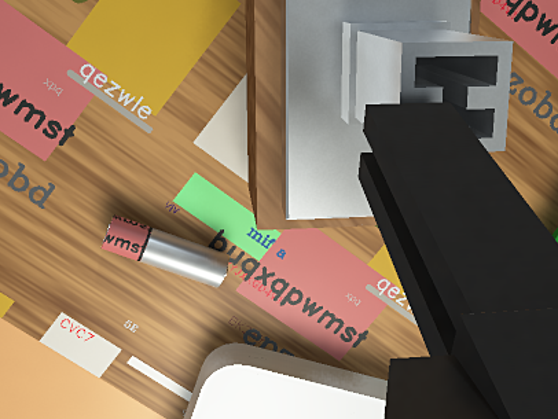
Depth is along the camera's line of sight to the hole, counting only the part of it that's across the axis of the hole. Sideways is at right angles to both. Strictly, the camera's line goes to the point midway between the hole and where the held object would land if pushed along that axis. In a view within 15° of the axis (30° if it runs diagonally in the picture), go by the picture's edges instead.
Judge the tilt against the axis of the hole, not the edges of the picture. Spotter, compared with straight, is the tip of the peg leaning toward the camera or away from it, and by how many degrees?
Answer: Toward the camera, 9°

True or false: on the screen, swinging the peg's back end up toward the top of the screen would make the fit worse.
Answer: False

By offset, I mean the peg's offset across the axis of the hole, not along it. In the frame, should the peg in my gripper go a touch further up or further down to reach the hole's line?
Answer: up

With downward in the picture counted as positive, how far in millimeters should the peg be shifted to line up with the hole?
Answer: -13.8 mm

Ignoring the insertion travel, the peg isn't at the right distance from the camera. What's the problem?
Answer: It's too close to the camera.

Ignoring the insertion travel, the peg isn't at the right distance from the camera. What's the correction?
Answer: Move it farther from the camera.
